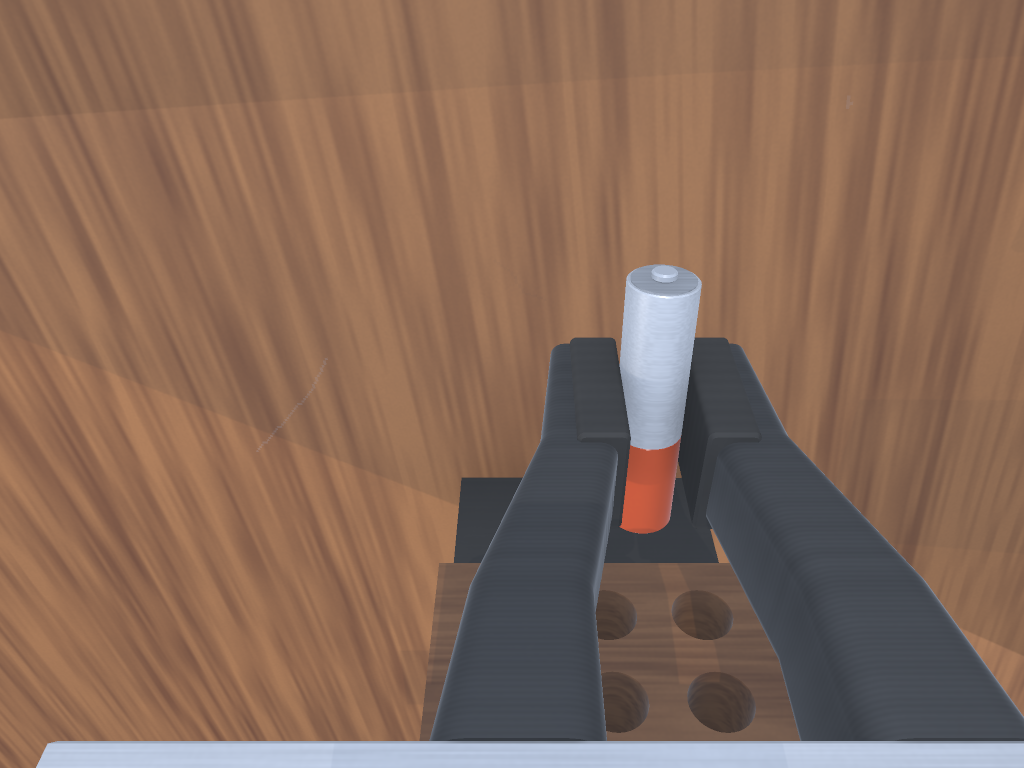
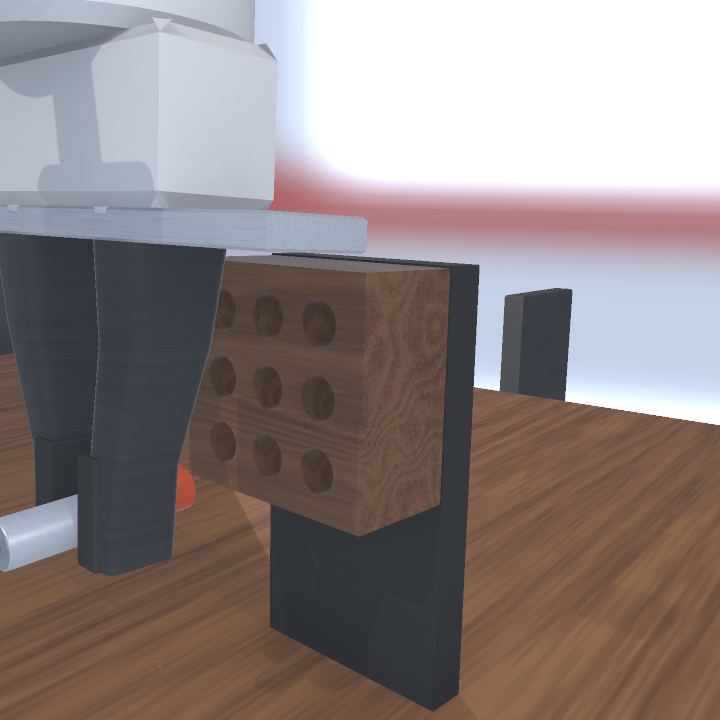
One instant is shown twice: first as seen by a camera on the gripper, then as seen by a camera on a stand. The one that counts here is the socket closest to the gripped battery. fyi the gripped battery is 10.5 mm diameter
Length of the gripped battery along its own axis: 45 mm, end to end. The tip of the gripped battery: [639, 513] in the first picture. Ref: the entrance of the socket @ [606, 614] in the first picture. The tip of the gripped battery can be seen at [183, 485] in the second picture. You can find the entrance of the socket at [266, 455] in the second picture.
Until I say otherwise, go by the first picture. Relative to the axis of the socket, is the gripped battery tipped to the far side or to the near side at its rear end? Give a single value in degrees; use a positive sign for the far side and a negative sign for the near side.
3
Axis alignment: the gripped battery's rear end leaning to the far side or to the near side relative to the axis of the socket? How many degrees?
3 degrees to the far side
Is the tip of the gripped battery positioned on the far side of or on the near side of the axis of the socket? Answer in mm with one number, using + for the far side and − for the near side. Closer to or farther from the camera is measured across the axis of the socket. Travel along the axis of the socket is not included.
5
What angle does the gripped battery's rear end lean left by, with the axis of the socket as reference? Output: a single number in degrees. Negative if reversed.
0
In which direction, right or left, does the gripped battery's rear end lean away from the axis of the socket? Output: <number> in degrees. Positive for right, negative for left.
0
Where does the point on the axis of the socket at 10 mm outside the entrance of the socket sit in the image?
[610, 577]
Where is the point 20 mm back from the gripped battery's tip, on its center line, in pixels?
[649, 417]
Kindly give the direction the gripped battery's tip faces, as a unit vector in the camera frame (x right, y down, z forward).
[0.00, 0.84, 0.55]
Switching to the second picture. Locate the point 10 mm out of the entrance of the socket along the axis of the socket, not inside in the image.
[235, 463]
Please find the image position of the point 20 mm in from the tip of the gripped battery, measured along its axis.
[106, 510]
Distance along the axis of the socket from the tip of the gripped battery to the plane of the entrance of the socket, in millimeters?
22 mm
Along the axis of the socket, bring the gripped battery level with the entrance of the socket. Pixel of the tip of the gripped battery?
[254, 466]
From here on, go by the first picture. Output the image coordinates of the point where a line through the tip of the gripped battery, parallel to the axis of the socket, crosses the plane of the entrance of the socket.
[629, 597]
